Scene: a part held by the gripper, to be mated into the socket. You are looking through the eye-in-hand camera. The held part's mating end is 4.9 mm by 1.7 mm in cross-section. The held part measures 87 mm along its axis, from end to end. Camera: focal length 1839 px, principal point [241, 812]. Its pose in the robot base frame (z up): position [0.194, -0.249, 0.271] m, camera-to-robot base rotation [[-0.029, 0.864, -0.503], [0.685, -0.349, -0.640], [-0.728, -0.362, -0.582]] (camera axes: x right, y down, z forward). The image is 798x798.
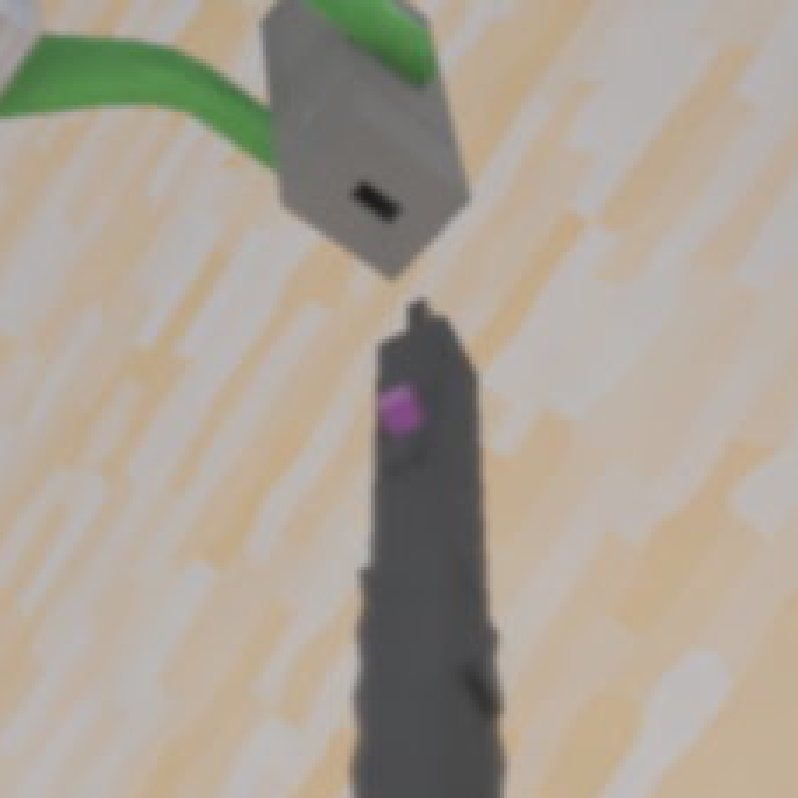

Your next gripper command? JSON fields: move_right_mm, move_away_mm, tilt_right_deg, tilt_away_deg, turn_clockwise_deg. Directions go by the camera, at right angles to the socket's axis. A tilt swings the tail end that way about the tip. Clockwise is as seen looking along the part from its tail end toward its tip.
{"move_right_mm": -2.7, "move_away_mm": 2.2, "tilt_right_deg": 5, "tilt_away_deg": 7, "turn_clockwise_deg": -22}
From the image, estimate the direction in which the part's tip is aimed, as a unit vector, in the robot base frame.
[-0.96, -0.18, -0.23]
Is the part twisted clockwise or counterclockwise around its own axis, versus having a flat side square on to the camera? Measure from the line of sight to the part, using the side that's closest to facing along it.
counterclockwise
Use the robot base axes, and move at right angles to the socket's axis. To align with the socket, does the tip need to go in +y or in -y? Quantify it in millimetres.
3.4 mm -y
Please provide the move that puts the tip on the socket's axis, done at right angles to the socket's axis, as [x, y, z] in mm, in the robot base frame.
[0.7, -3.4, -0.3]
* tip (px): [427, 317]
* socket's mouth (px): [376, 202]
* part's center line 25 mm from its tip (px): [428, 470]
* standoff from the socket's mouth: 24.1 mm
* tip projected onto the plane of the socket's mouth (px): [399, 176]
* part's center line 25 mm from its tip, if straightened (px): [462, 496]
